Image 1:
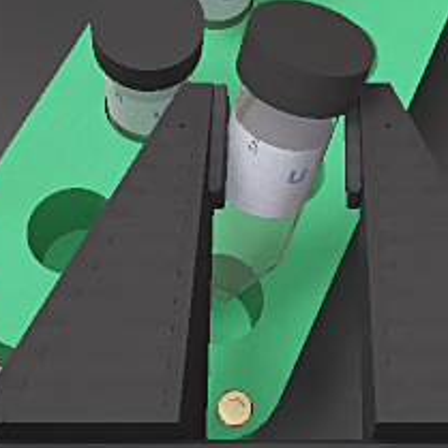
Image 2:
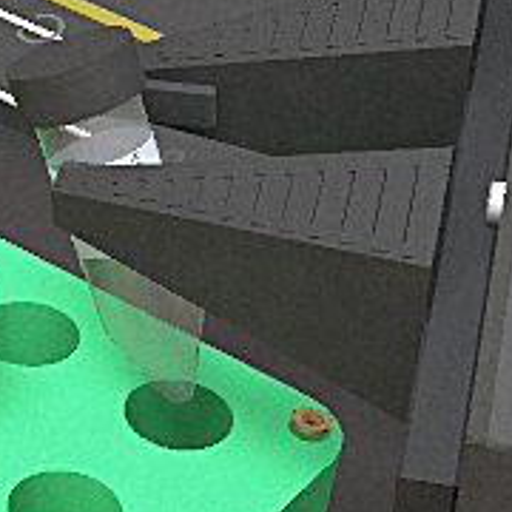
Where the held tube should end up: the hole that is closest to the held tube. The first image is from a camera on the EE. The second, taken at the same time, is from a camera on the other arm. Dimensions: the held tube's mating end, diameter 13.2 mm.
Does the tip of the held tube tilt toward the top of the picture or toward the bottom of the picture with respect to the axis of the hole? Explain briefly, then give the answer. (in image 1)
Tip at [221, 293]
30 mm back along its center line: [273, 146]
If it were straight, that would be at [239, 231]
The difference has a component of 96.7 px toward the top of the picture
At about 7.34 px/mm, that's 96.7 / 7.34 = 13.2 mm
Its tail end leans asin(13.2 / 30) = 26° that way, so its tip points toward the bottom of the picture
Final answer: Down
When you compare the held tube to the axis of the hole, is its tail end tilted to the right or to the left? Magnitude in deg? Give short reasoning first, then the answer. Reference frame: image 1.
Tip at [221, 293]
30 mm back along its center line: [273, 146]
If it were straight, that would be at [239, 231]
The difference has a component of 35.1 px to the right
At about 7.89 px/mm, that's 35.1 / 7.89 = 4.4 mm
Its tail end leans asin(4.4 / 30) = 8° that way, so its tip points to the left
Final answer: 8° right
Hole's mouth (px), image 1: [217, 298]
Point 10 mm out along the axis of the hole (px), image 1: [222, 281]
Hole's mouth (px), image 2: [178, 414]
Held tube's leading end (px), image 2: [181, 397]
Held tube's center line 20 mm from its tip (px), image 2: [135, 258]
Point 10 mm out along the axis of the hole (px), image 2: [189, 354]
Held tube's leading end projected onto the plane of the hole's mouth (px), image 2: [178, 412]
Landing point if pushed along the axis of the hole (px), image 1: [220, 297]
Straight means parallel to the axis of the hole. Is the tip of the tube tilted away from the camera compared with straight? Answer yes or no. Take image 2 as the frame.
no
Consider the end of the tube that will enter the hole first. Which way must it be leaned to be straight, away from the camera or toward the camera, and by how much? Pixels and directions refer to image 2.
Away from the camera, 12°
